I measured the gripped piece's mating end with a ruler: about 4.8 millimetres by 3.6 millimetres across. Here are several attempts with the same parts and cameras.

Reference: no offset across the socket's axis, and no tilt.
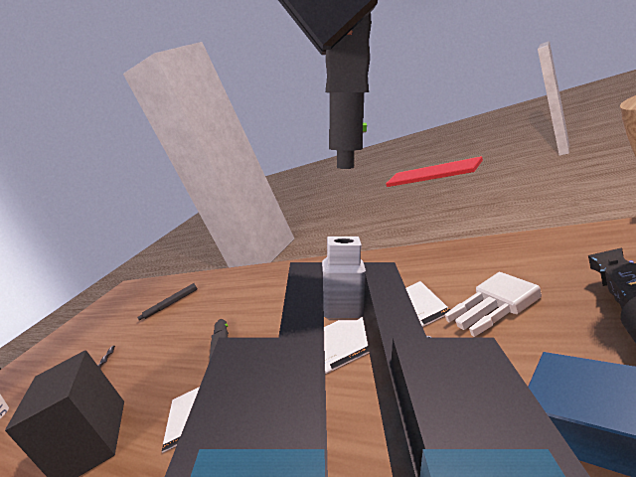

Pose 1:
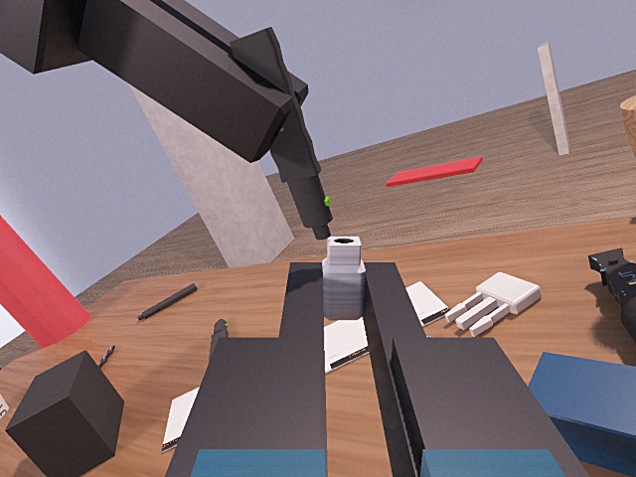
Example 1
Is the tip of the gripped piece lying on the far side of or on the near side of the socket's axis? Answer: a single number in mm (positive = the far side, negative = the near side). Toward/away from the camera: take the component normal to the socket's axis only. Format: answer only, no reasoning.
1
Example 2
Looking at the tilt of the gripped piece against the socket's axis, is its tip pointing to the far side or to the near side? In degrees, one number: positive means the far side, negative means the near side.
9
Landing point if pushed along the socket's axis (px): (323, 239)

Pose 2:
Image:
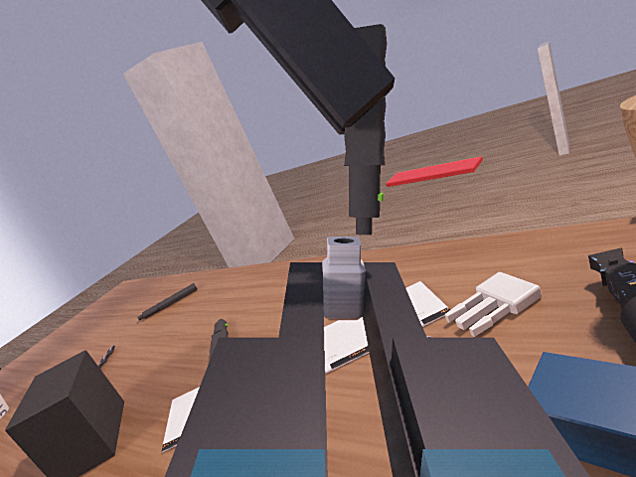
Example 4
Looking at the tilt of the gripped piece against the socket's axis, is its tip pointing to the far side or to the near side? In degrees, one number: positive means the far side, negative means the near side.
-11
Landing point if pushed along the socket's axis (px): (363, 241)

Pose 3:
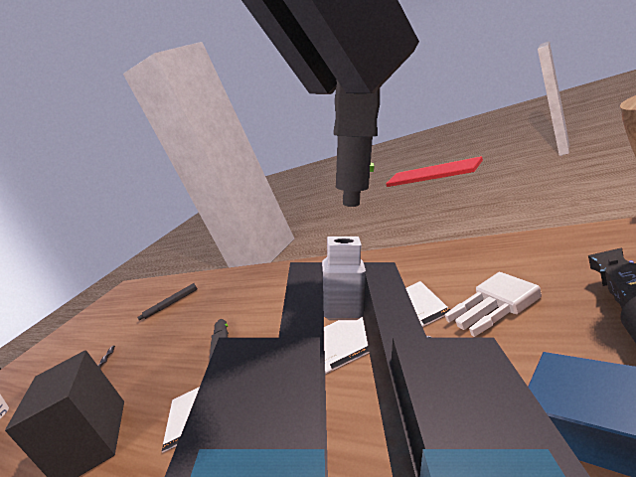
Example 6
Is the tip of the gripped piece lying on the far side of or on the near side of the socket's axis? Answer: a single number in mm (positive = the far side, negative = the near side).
-1
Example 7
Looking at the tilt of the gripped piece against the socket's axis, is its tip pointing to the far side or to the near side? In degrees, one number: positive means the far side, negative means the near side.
9
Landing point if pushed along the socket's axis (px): (350, 242)

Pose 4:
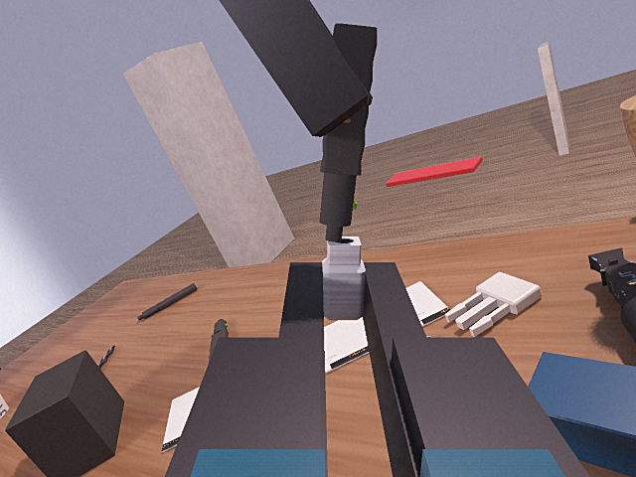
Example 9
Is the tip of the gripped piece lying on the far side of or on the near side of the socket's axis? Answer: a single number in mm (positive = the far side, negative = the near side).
-1
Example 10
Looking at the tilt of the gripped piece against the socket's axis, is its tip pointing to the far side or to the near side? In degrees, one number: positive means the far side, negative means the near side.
-1
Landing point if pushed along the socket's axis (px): (333, 241)

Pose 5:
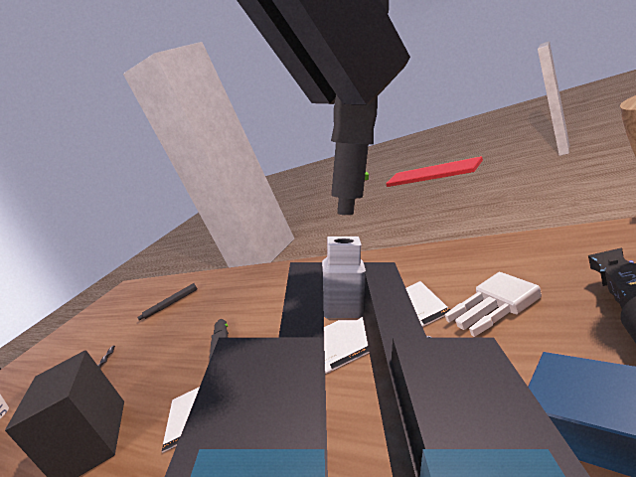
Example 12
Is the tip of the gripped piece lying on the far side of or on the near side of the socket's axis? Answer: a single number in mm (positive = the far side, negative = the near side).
-1
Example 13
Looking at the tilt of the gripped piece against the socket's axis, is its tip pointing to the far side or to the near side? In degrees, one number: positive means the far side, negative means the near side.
-1
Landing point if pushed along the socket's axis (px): (344, 242)

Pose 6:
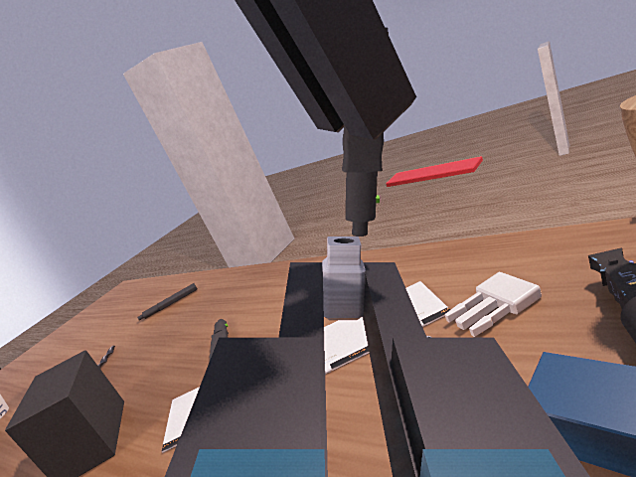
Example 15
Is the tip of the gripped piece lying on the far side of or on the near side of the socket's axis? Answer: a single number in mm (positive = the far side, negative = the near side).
6
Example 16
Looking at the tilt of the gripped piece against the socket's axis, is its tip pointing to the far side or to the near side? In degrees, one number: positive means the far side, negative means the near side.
3
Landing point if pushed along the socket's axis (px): (359, 235)

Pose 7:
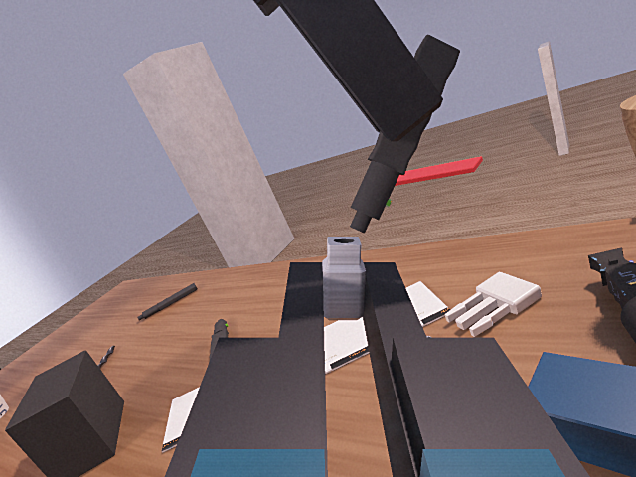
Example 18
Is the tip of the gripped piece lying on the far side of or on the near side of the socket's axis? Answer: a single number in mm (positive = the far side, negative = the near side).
0
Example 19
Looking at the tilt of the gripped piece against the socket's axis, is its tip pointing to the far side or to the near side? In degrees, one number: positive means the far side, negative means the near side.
-14
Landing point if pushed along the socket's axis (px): (356, 240)
